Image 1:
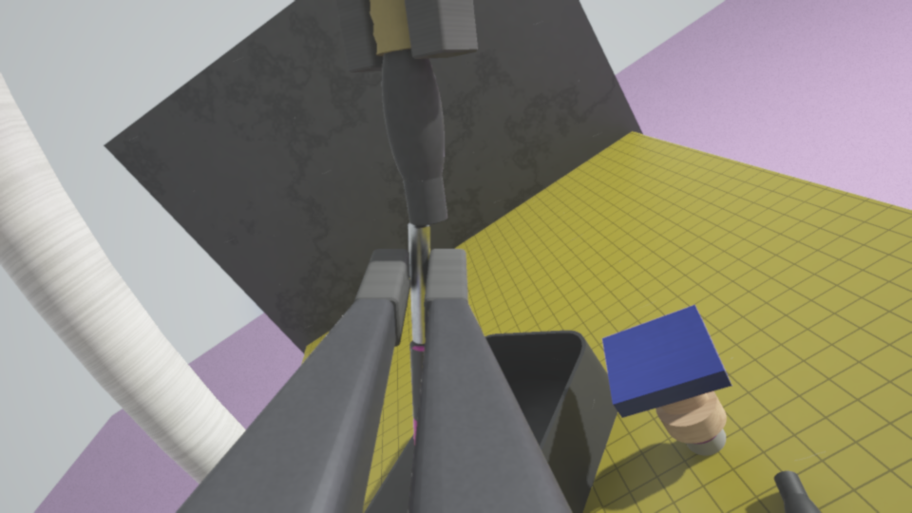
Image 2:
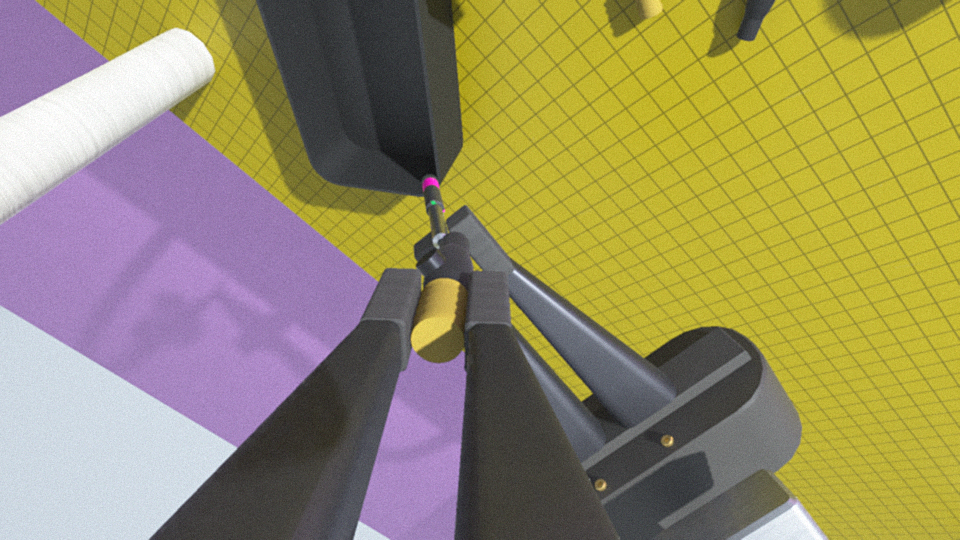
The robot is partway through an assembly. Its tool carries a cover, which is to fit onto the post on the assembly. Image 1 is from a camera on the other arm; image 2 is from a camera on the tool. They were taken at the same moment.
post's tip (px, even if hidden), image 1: [418, 219]
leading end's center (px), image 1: [428, 220]
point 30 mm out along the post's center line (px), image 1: [415, 103]
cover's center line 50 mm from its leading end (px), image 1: [398, 10]
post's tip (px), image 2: [441, 242]
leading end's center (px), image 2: [455, 245]
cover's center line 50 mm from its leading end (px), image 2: [441, 317]
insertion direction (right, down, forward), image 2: [-0.13, -0.39, 0.91]
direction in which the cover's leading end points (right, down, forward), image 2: [0.02, -0.40, 0.92]
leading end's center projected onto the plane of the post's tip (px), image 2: [454, 244]
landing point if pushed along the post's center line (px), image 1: [428, 224]

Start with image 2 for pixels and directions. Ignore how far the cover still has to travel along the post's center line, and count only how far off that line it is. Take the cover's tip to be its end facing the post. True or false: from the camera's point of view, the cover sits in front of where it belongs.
False

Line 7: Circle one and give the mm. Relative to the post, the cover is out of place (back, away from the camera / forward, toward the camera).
Back, away from the camera, 1.7 mm

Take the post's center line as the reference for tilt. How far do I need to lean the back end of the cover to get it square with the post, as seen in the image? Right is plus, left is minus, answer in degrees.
8.7°

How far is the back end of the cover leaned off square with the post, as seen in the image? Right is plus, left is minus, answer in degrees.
-8.7°

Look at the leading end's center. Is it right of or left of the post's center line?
right

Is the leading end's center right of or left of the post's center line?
right

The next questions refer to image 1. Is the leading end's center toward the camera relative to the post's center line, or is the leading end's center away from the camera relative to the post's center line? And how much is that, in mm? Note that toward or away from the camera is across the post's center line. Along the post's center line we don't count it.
toward, 3.5 mm

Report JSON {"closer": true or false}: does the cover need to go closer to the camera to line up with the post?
{"closer": false}

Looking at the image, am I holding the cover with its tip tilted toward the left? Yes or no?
No

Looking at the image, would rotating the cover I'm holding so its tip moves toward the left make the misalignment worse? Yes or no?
No
